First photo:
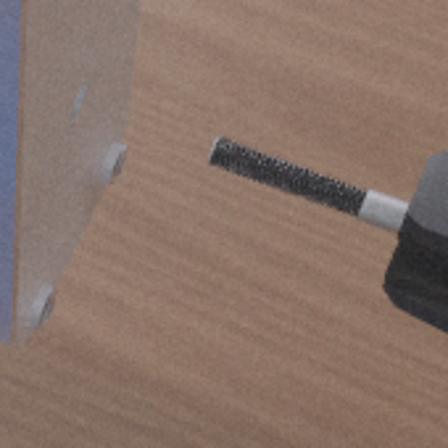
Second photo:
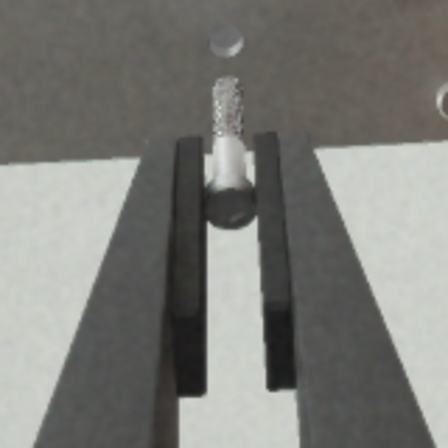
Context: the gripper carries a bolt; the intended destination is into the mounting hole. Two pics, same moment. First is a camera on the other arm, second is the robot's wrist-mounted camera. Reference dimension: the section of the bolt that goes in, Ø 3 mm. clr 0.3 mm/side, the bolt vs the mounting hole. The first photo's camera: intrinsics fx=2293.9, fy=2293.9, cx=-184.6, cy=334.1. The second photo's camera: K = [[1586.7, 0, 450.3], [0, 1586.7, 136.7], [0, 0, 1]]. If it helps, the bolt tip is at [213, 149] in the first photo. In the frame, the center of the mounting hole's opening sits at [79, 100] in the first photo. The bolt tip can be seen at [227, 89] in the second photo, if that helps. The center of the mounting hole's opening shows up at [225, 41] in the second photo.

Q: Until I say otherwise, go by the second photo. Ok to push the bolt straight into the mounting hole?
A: Yes. It's lined up and straight, so push it straight in.
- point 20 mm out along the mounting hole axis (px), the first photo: [290, 176]
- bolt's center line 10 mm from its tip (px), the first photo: [320, 188]
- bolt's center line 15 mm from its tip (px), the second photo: [229, 154]
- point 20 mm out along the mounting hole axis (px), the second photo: [227, 118]
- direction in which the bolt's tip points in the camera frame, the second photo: [-0.14, -0.42, 0.90]
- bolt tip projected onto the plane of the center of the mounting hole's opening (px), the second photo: [226, 41]
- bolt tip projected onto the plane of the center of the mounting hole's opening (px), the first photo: [78, 101]
